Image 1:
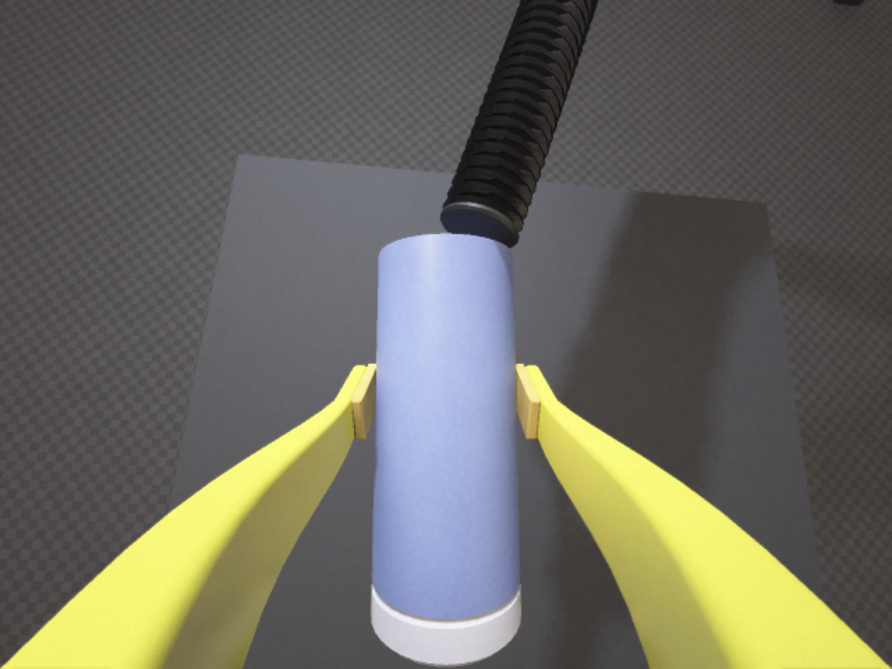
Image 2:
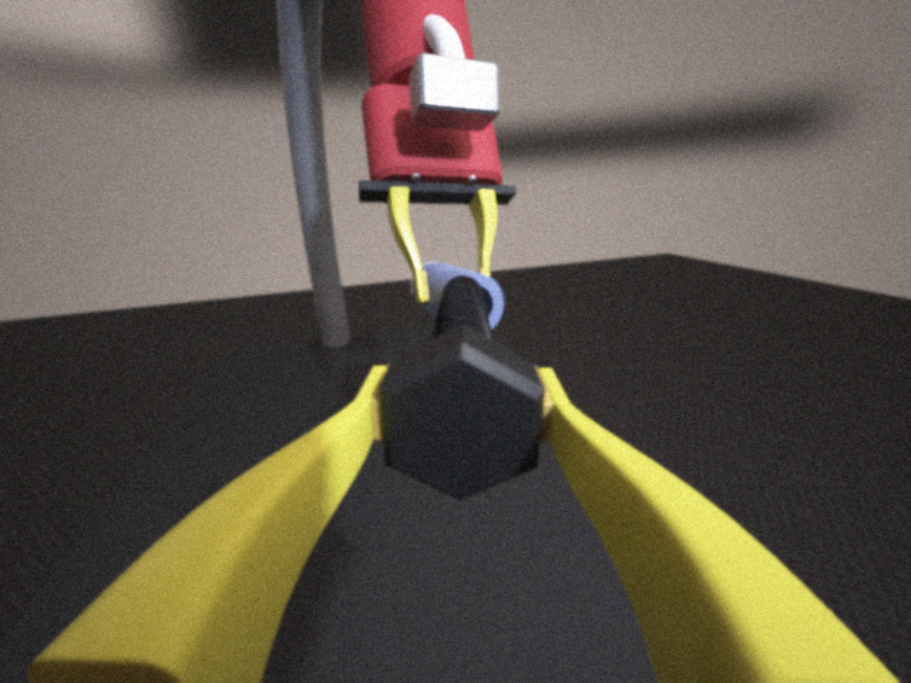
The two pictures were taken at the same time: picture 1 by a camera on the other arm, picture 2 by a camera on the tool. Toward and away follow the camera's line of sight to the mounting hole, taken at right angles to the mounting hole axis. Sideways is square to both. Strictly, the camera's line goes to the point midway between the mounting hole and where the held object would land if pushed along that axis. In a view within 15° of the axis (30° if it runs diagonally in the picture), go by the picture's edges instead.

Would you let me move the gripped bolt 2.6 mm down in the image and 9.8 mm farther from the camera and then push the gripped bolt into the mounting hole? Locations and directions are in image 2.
No. Swing the gripped bolt's rear end 12° up in the image and 15° farther from the camera, pivoting on its tip. Then make that move, and push it straight in.
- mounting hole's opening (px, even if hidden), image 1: (445, 259)
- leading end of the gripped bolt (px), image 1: (477, 232)
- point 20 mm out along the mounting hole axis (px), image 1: (445, 184)
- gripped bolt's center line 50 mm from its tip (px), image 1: (538, 62)
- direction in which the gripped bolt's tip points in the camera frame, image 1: [-0.33, 0.93, -0.17]
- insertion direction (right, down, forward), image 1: [0.00, 0.99, -0.11]
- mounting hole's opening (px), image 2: (473, 306)
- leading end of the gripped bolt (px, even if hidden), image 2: (462, 294)
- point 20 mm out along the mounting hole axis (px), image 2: (489, 313)
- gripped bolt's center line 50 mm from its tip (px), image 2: (462, 326)
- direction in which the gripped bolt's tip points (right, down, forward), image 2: [0.02, -0.35, 0.94]
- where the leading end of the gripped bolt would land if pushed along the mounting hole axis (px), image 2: (459, 293)
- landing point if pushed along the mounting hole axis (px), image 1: (477, 250)

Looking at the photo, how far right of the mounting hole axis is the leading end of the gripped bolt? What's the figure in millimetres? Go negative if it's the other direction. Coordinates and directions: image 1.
7.7
